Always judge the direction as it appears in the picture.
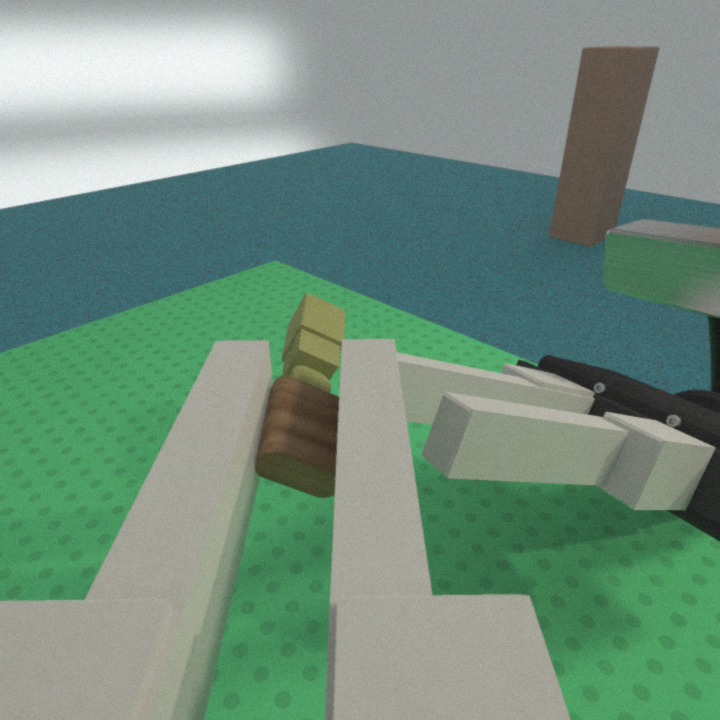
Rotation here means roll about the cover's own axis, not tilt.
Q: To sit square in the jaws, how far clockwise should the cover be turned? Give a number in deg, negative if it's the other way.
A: -29

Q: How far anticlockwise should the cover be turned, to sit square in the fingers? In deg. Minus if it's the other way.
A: 29
